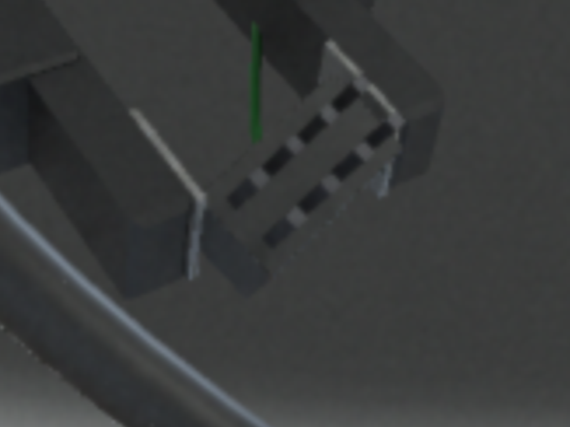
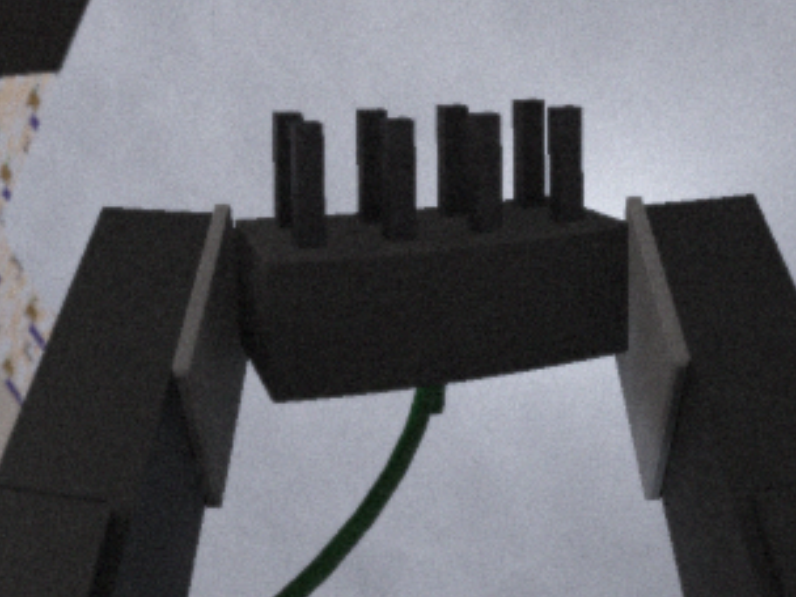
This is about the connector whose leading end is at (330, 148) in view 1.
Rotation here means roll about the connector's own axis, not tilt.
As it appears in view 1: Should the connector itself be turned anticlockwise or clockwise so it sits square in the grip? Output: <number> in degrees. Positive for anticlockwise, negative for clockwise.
-19

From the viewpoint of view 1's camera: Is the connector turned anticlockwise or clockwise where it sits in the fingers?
Anticlockwise
